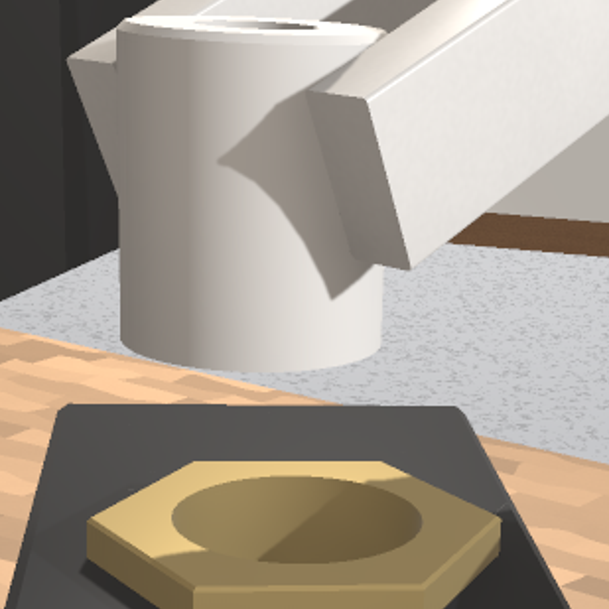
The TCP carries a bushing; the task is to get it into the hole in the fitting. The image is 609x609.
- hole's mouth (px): x=297, y=516
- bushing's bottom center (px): x=252, y=338
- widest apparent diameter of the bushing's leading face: 260 px
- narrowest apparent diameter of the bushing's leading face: 64 px
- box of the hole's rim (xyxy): [172, 476, 422, 563]
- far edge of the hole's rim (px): x=297, y=475
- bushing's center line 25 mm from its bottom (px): x=255, y=75
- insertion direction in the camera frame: [-0.05, 0.95, 0.31]
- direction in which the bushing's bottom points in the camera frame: [-0.05, 0.95, 0.31]
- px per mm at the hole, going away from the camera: 3.4
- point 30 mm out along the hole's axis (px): x=304, y=225
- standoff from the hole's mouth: 19 mm
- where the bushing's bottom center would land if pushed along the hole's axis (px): x=249, y=521
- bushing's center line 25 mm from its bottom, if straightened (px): x=255, y=75
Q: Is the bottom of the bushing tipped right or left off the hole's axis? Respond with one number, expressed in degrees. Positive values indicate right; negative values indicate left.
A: 0
